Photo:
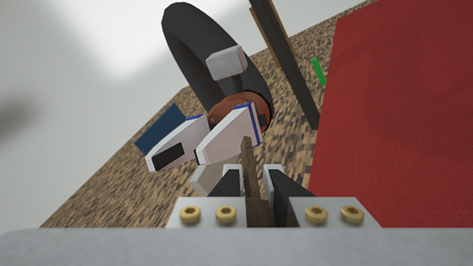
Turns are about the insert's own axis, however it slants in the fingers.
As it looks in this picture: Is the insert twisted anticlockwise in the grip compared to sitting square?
no
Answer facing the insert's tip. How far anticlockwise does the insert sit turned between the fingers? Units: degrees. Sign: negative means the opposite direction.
13.7
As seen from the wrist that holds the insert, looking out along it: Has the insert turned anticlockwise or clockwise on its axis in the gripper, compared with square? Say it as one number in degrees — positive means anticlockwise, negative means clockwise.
-13.7
